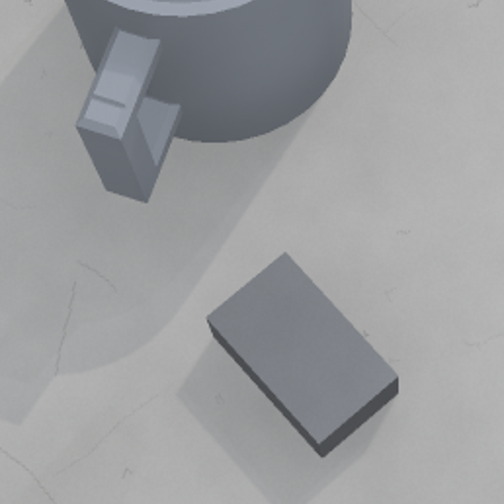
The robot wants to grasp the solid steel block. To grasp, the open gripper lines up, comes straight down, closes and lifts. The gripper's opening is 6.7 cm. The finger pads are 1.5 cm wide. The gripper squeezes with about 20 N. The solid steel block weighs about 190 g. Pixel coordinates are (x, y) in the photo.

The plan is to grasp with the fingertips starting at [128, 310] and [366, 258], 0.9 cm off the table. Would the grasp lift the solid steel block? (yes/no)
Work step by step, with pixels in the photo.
Way in: clear.
The fingers overlap it by 1.1 cm from their tips.
They meet a corner or a slope.
That's too steep for friction to hold.
Answer: no
